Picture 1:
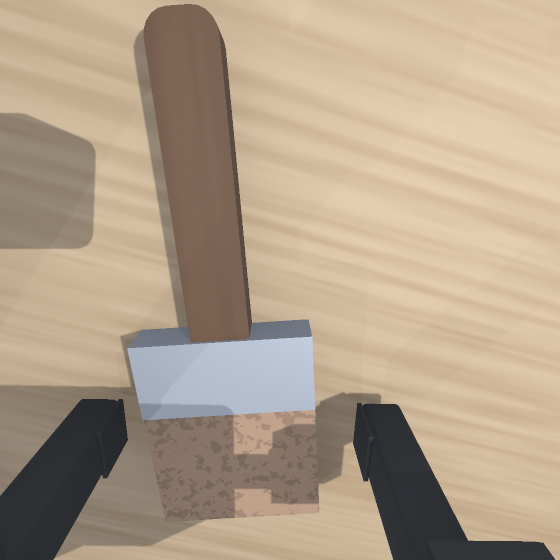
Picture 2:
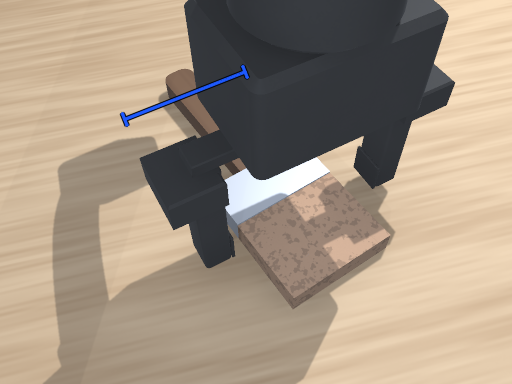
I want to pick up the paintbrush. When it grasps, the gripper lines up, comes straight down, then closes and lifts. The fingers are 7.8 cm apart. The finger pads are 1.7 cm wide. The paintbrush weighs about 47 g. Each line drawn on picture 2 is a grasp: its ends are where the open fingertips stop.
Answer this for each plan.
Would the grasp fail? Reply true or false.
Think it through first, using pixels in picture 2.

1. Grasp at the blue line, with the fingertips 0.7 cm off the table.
Open fingertips: (124, 119) and (245, 71)
Way in: clear.
The fingers overlap it by 0.5 cm from their tips.
Width at the pads: 1.9 cm
Once gripped, the pads press on it head-on.
Weight: about 47 g
Center of mass: (265, 182), 7.9 cm horizontally from the middle of where it's gripped
The pads can hold that.
Answer: false
